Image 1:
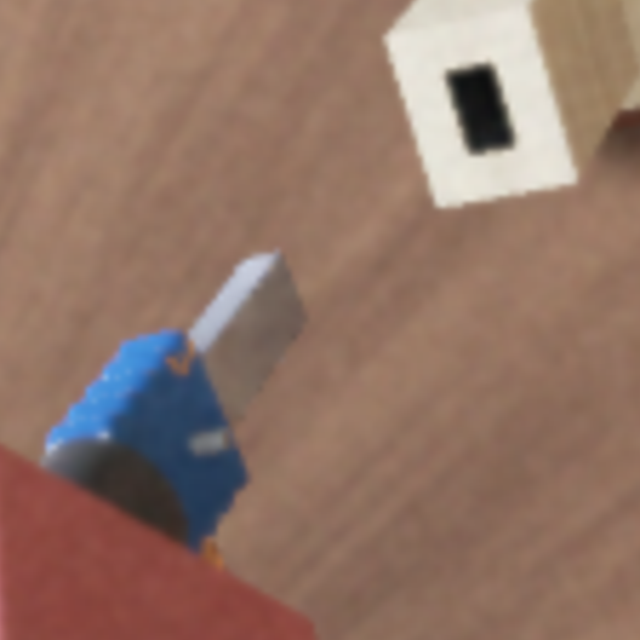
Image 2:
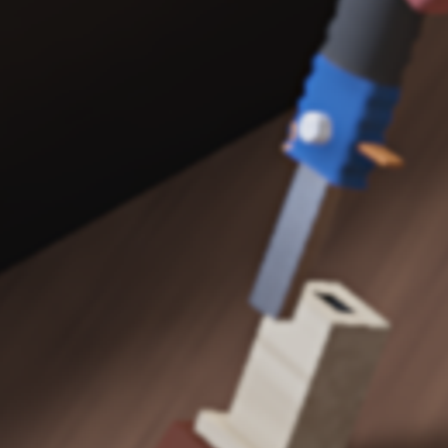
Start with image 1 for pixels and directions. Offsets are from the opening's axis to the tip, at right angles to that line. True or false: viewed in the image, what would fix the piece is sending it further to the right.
True

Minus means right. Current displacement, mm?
10 mm

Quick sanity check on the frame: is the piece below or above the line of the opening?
Below

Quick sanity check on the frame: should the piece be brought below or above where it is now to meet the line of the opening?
Above
